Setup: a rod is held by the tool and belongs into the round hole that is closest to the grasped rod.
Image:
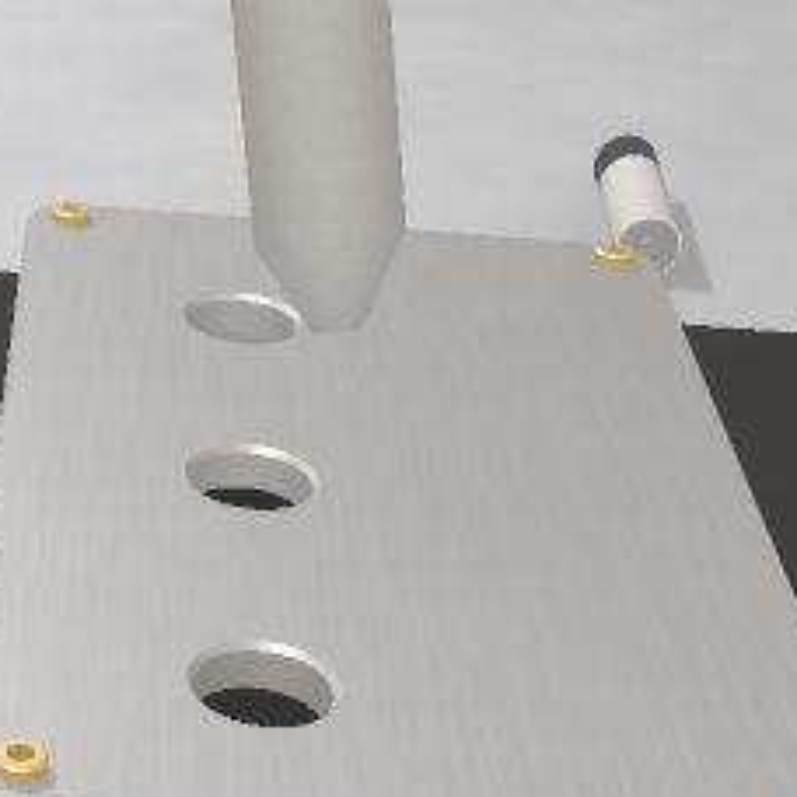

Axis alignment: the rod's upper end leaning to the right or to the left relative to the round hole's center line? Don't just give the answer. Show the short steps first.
Lower end at [337, 328]
20 mm back along its center line: [315, 68]
If it were straight, that would be at [379, 80]
The difference has a component of 65.5 px to the left
At about 13.31 px/mm, that's 65.5 / 13.31 = 4.9 mm
Its upper end leans asin(4.9 / 20) = 14° that way, so its lower end points to the right
Answer: Left

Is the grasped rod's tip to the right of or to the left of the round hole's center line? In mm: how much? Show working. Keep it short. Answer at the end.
Lower end at [337, 328], round hole at [264, 683]
Gap along the axis ≈ 35.4 mm
Pushed straight in, it lands at [275, 693]
Its miss has a component of 13.3 px to the right
Scale that way ≈ 11.23 px/mm
Offset = 13.3 / 11.23 = 1.2 mm
Answer: 1.2 mm right

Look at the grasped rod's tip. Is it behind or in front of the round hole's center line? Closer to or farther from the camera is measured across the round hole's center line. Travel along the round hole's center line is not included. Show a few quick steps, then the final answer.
Lower end at [337, 328], round hole at [264, 683]
Gap along the axis ≈ 35.4 mm
Pushed straight in, it lands at [275, 693]
Its miss has a component of 8.6 px toward the viewer
Scale that way ≈ 6.07 px/mm
Offset = 8.6 / 6.07 = 1.4 mm
Answer: In front

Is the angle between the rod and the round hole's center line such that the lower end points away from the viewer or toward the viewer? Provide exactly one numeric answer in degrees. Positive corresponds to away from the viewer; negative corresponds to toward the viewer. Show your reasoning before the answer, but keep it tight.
If it were straight, the rod would be seen about 66° from end-on
It's seen about 80° from end-on
Its upper end leans 80 - 66 = 14° away from the viewer, so its lower end points toward the viewer
Answer: -14

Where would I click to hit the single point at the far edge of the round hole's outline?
[270, 646]

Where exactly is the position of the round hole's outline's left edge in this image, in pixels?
[194, 672]

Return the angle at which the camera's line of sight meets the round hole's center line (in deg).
57
